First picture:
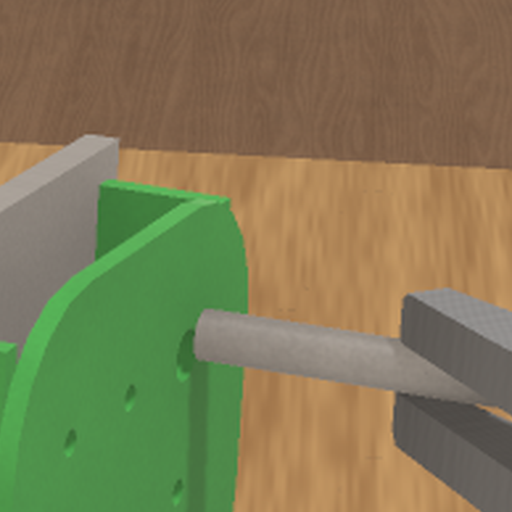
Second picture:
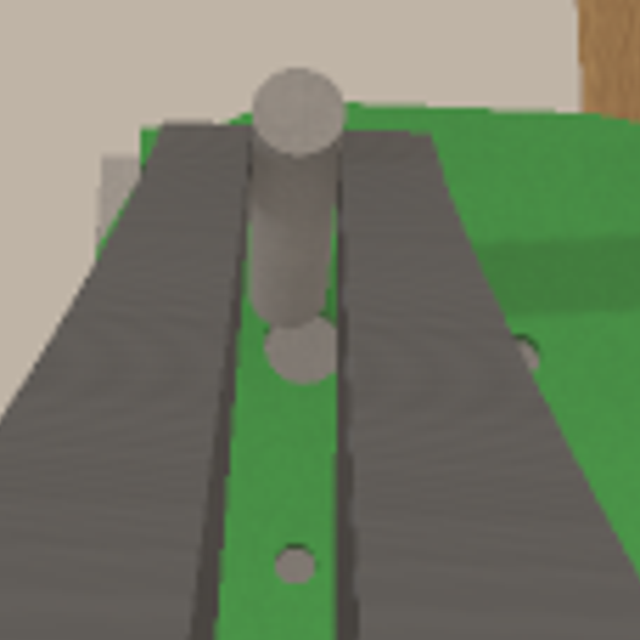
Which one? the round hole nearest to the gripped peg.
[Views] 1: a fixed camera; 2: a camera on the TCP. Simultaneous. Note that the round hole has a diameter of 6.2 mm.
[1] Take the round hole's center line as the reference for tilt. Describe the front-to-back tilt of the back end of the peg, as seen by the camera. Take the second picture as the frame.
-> Leaning away from the camera

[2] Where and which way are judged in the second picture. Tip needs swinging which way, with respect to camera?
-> Away from the camera.

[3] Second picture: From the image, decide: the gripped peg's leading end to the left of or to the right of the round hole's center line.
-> Left

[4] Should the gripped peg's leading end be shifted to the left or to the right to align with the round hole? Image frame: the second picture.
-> Right

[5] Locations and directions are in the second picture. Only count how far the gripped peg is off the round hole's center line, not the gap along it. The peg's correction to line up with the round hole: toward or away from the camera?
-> Toward

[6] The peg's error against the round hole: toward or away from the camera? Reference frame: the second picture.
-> Away
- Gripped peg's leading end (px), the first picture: (202,334)
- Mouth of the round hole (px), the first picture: (186,355)
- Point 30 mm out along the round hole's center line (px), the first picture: (438,399)
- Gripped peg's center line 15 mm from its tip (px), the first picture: (327,354)
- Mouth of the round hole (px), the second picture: (304,344)
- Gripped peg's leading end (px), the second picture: (288,291)
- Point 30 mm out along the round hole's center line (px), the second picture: (313,229)
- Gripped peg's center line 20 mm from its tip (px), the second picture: (293,201)
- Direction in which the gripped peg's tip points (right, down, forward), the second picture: [-0.01, 0.38, 0.93]
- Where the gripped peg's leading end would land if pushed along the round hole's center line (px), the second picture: (288,292)
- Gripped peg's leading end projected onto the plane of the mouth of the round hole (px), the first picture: (200,333)
